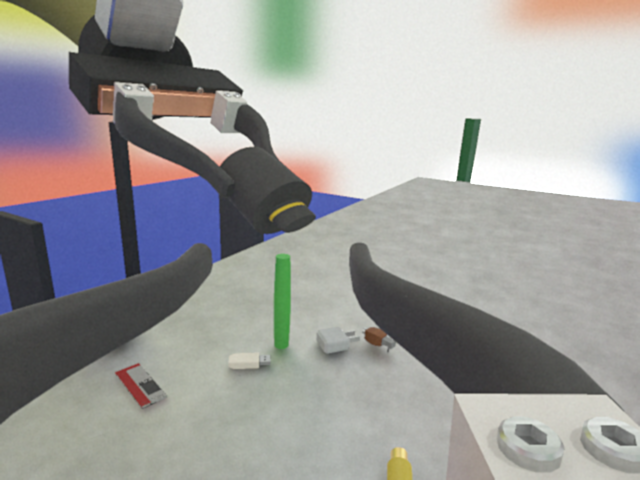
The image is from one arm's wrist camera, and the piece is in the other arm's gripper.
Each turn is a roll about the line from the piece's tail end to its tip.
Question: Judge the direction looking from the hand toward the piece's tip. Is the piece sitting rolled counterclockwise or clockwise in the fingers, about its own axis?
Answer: clockwise
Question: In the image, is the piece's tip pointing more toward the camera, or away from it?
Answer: toward
